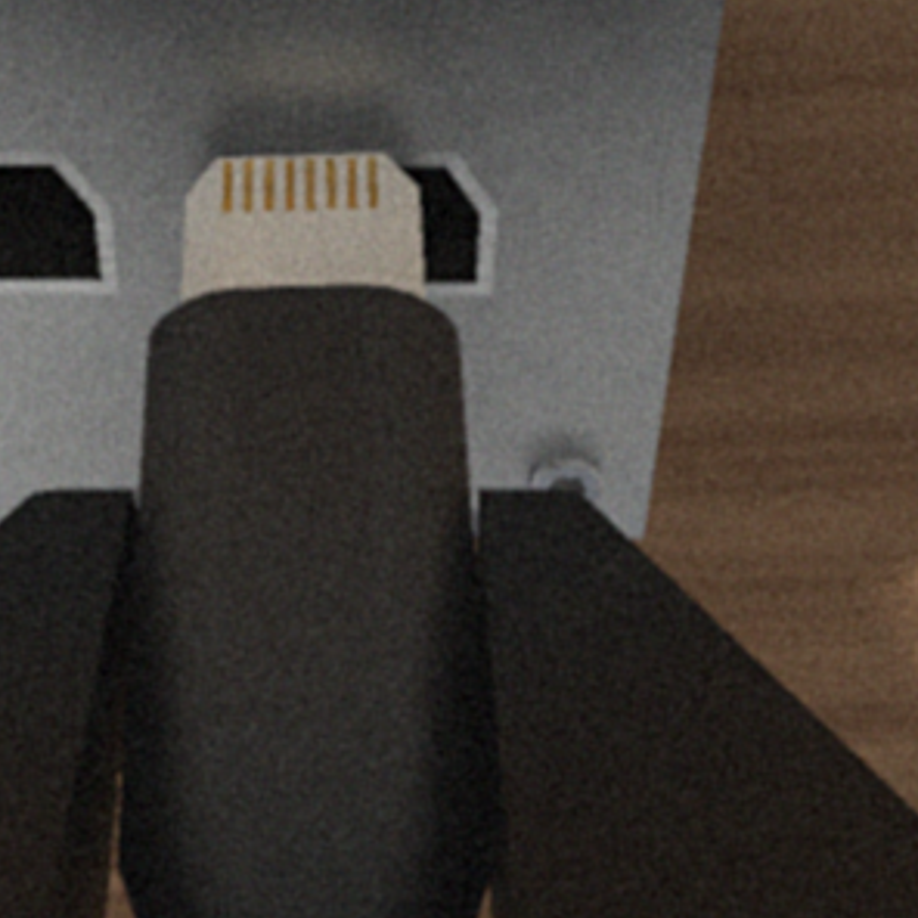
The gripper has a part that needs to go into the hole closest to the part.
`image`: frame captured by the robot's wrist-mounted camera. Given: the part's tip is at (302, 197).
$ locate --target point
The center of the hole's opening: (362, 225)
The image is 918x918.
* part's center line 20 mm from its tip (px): (304, 517)
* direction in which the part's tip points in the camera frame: [0.00, -0.82, 0.57]
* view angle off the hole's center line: 33°
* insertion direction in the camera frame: [0.04, -0.62, 0.79]
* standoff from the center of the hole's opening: 2 mm
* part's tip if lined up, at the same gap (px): (362, 249)
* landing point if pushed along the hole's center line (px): (304, 173)

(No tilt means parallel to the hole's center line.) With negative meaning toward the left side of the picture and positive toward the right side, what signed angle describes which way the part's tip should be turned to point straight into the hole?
+3°

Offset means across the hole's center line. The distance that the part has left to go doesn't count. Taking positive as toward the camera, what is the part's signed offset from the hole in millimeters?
+3 mm

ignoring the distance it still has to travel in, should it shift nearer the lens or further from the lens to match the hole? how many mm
further from the lens, 3 mm

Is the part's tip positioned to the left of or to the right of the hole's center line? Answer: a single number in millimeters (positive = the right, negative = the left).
-3

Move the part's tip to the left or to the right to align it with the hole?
right

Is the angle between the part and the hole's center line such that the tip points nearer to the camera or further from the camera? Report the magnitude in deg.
17° nearer

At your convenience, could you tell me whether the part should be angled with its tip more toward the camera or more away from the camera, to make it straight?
Away
